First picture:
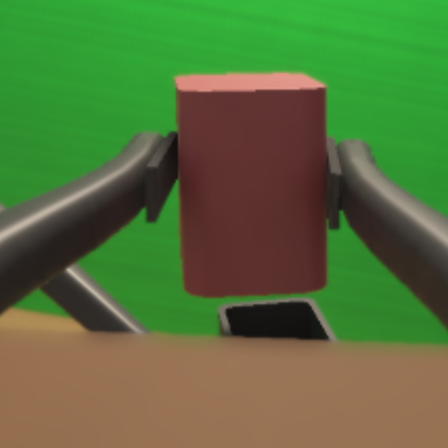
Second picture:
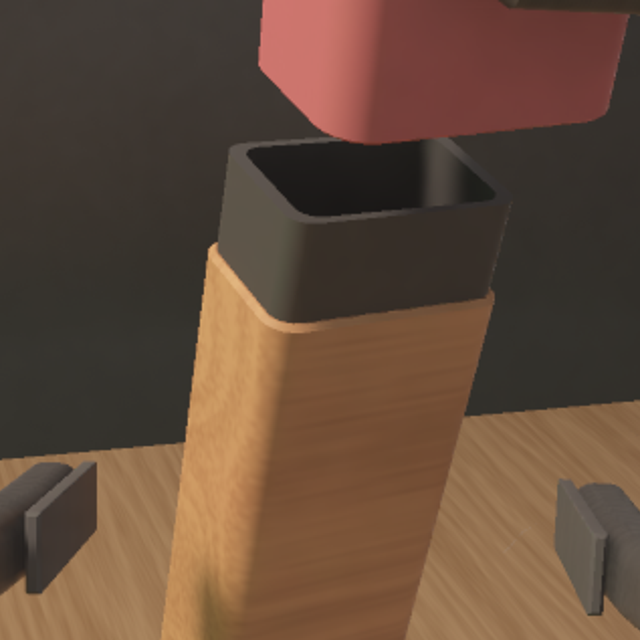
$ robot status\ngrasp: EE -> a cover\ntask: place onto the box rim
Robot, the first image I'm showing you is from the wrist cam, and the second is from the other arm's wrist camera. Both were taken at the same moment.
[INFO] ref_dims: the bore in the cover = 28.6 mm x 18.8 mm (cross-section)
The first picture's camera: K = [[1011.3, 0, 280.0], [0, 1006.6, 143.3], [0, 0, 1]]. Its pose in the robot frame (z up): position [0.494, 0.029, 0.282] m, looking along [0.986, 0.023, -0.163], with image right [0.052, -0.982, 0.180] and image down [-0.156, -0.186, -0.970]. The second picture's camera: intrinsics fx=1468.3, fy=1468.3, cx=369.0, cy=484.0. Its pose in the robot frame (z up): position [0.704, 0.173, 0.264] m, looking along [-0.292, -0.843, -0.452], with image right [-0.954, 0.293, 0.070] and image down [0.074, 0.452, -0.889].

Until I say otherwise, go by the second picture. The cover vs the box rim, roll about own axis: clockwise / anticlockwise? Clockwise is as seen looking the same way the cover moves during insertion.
clockwise
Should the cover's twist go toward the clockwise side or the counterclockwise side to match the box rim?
counterclockwise
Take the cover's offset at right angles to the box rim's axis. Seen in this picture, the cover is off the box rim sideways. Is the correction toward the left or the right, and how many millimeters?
Toward the left, 4.4 mm
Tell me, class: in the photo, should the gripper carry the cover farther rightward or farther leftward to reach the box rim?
It should carry it farther leftward.
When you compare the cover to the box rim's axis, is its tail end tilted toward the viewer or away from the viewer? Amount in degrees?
1° toward
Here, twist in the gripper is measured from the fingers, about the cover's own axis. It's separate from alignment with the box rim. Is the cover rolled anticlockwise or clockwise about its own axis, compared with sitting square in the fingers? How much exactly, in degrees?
7° anticlockwise
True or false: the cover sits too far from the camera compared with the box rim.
False
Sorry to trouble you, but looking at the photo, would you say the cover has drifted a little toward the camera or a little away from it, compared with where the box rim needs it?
toward
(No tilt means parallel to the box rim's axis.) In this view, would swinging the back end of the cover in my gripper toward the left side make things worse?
Yes
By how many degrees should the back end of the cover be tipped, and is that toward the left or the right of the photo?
4°, toward the right.
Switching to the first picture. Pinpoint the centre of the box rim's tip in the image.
(276, 328)
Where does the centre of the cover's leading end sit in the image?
(249, 268)
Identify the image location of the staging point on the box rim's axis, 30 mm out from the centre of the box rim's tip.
(271, 154)
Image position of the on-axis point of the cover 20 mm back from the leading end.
(247, 147)
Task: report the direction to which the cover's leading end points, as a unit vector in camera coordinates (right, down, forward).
[0.01, 0.99, 0.14]
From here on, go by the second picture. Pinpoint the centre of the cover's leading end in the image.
(433, 86)
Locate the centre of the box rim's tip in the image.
(372, 173)
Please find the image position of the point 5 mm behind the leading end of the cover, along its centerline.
(440, 37)
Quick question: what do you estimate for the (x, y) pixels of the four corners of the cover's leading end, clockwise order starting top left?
(243, 54), (514, 34), (625, 119), (335, 150)
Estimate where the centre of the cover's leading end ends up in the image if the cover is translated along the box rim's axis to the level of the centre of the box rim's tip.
(411, 192)
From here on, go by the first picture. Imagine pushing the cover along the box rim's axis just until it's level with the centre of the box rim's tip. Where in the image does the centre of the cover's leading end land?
(251, 335)
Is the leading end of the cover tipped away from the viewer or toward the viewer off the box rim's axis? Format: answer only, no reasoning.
toward
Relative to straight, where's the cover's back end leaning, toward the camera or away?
It's leaning away from the camera.
